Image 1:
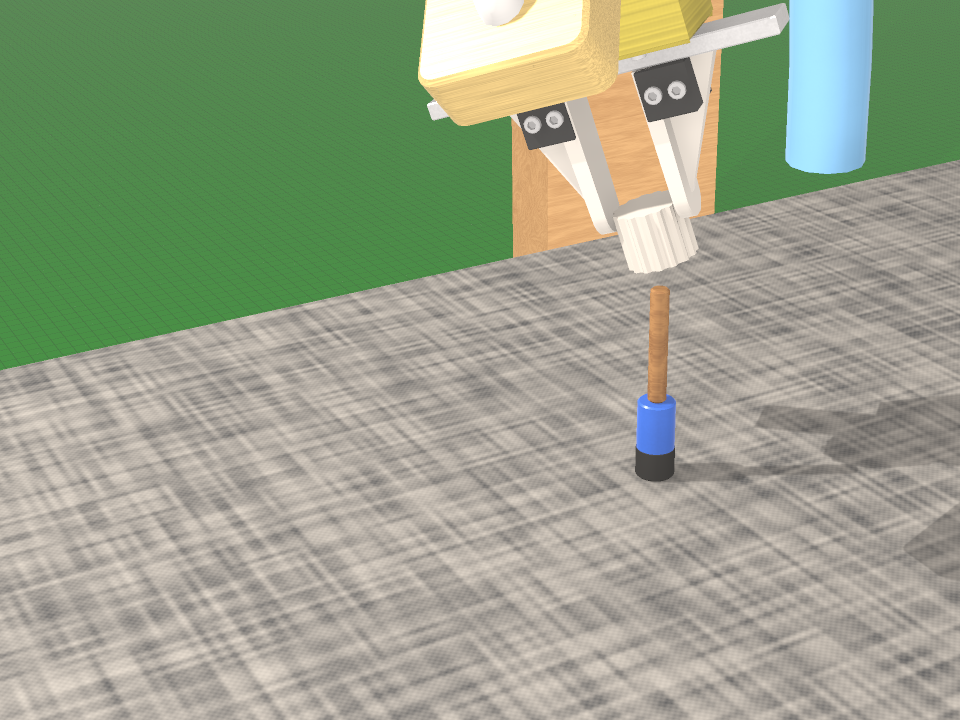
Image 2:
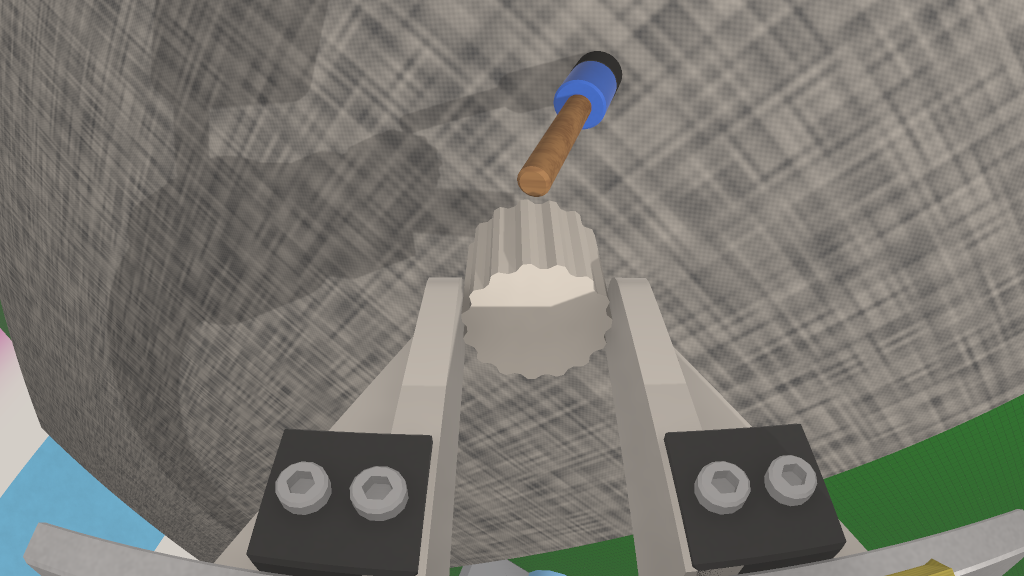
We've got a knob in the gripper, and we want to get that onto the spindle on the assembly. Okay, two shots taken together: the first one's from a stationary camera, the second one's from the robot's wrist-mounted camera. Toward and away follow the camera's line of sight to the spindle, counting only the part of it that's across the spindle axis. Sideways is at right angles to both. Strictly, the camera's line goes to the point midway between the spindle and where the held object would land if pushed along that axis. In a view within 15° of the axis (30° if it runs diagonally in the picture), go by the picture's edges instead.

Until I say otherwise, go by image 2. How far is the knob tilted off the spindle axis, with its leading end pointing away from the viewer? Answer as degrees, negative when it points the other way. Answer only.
+9

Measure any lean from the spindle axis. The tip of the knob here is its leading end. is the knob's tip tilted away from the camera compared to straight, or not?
yes

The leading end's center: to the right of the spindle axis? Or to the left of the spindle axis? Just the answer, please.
Right

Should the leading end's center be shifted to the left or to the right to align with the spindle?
Left

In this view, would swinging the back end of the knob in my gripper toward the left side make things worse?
No

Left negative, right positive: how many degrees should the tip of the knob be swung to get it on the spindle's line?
15°

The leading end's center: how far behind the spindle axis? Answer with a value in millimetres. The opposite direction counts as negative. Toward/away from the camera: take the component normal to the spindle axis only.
+10.3

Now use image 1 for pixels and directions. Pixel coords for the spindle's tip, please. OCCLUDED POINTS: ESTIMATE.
(660, 288)

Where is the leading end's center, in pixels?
(663, 258)

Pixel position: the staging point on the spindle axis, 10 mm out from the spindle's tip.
(661, 260)

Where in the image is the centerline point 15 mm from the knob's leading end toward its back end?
(650, 217)

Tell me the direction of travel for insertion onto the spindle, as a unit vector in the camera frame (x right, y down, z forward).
[0.02, 0.91, 0.42]

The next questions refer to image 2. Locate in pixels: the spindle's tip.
(532, 183)

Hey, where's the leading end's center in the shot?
(533, 256)

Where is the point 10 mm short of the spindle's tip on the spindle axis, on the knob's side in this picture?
(516, 211)

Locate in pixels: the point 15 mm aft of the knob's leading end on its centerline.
(536, 307)

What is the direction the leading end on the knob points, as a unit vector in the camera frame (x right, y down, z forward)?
[0.00, -0.61, 0.79]

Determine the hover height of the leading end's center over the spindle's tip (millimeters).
6.1 mm

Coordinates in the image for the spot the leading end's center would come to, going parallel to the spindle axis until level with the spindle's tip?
(541, 238)

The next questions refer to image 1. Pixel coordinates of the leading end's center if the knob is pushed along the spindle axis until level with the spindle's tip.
(663, 274)
